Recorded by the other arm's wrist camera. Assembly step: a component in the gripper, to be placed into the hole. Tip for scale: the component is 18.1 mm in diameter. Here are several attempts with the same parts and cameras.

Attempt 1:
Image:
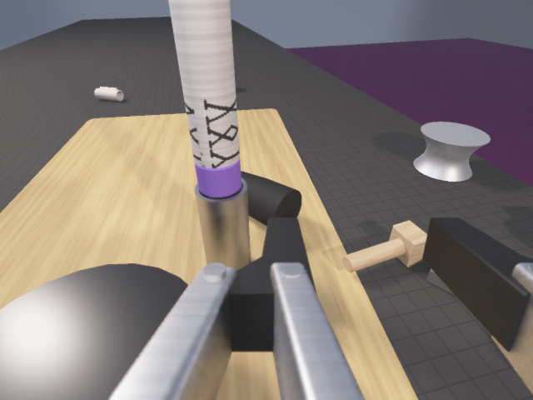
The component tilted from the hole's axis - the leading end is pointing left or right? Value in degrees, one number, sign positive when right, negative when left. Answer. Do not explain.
0
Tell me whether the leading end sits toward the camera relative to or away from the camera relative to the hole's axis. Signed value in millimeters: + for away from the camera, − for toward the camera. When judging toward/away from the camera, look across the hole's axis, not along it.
0
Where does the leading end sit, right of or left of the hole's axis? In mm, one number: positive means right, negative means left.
0

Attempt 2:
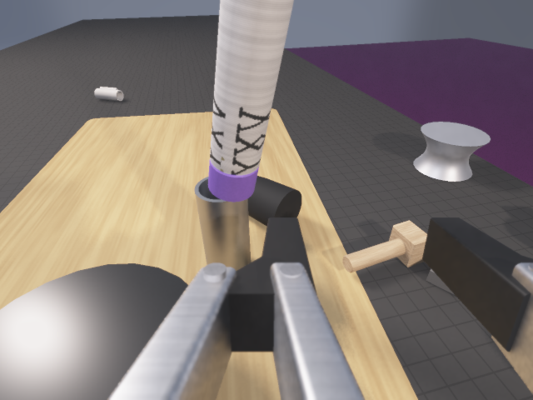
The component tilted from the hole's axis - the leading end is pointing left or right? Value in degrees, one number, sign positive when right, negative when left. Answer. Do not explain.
-9
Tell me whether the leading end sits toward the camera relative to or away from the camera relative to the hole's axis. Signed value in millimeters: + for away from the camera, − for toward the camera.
-9
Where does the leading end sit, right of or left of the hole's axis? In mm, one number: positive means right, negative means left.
+4

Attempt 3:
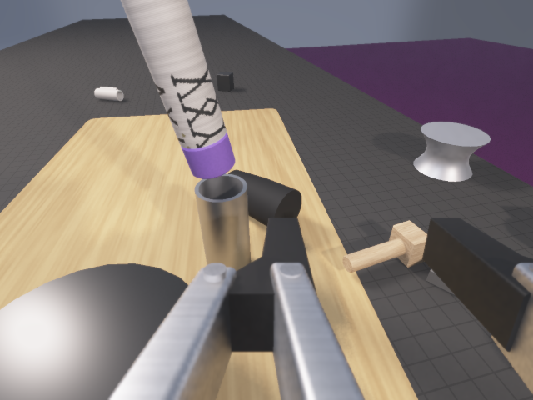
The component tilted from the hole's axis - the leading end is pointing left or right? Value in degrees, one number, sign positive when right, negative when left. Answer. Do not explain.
+11
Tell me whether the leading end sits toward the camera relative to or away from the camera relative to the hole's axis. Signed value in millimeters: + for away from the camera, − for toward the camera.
-1
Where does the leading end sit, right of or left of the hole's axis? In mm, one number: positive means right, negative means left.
-2

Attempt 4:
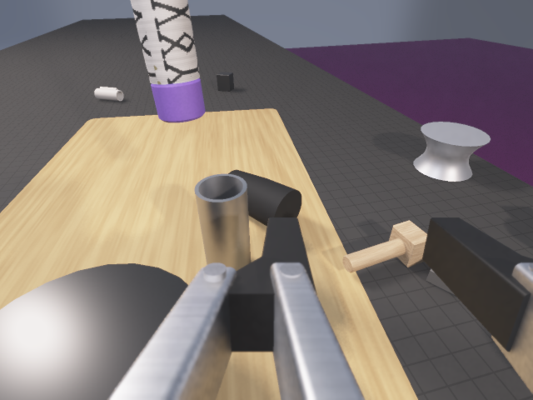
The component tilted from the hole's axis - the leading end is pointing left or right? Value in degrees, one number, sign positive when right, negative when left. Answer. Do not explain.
+2
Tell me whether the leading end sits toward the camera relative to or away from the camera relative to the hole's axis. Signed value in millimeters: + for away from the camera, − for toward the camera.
+11
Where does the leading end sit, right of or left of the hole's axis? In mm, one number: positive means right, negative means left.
-11

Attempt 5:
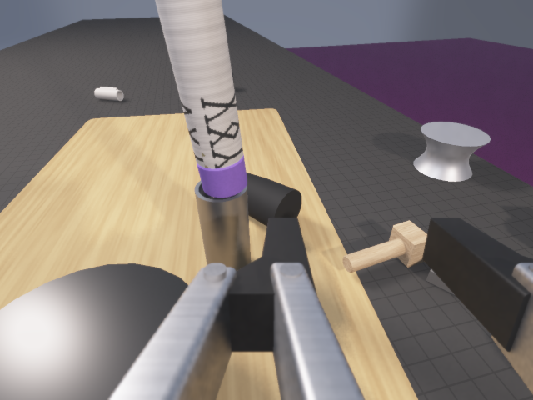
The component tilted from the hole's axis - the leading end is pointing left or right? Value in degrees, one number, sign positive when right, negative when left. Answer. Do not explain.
+5
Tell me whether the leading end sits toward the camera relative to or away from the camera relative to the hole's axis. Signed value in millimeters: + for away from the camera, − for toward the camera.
-4
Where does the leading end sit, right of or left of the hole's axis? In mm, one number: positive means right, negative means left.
+2

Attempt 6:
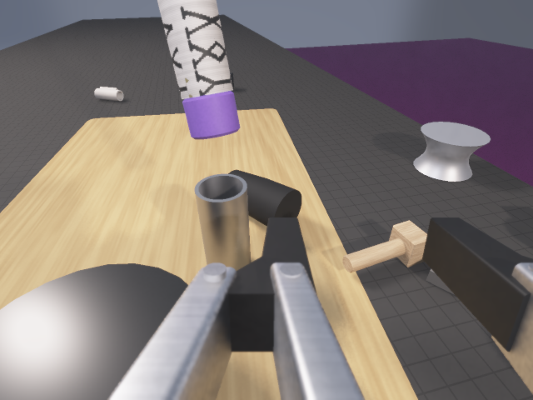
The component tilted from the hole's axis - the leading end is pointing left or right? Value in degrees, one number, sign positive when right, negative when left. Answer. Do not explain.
+6
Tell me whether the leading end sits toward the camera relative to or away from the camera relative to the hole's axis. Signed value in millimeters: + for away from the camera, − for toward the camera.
-4
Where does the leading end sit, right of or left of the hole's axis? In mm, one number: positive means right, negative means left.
0

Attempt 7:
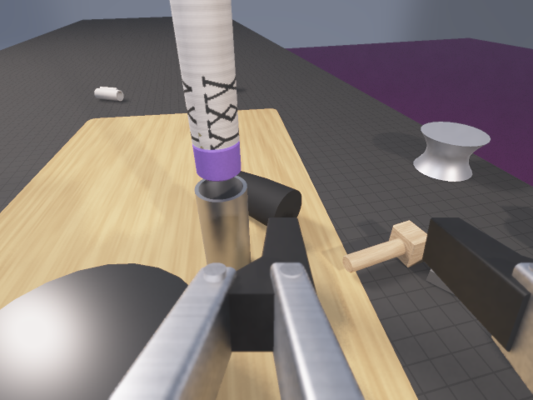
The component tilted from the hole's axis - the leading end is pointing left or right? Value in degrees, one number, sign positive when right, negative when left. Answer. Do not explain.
0
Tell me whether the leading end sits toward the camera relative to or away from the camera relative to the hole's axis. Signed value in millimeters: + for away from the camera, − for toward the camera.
0
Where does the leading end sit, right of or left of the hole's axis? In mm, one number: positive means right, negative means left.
0

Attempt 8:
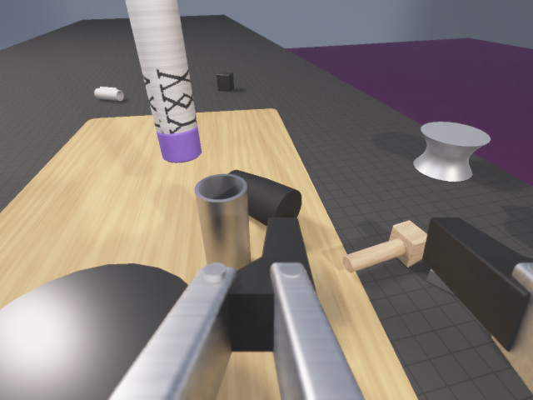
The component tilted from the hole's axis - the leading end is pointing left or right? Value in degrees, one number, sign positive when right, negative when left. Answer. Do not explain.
+1
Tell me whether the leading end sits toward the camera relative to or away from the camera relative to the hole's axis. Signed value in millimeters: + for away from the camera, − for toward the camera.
+24
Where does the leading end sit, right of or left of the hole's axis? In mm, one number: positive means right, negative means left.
-15
